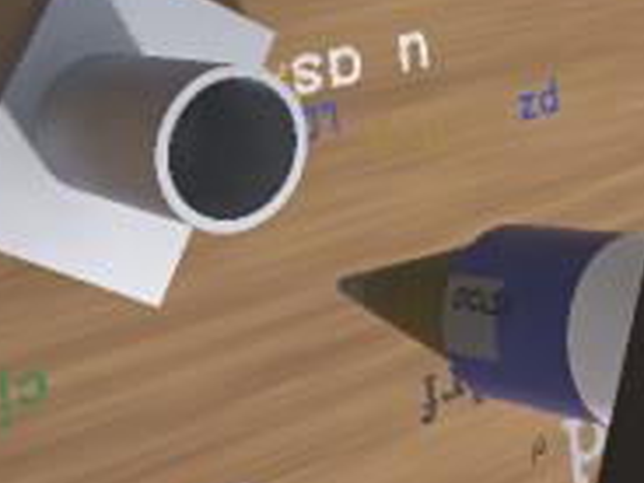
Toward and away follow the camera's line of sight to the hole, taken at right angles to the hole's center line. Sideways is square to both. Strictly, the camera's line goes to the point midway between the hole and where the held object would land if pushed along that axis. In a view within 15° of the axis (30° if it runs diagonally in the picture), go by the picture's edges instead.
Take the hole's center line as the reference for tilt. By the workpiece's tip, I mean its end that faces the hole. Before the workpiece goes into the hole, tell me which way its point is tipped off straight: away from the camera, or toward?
Toward
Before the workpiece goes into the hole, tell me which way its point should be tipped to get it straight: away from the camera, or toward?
Away
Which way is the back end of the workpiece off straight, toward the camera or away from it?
Away from the camera, by 2°.
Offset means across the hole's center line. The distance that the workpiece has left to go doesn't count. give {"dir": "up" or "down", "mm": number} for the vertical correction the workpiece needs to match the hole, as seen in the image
{"dir": "up", "mm": 12.9}
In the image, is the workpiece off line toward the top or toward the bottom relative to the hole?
Toward the bottom
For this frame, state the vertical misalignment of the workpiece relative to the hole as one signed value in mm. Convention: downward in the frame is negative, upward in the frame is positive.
-12.9 mm
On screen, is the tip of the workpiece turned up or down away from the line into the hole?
down
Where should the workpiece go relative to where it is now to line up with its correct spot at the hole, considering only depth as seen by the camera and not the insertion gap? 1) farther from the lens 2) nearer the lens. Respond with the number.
1
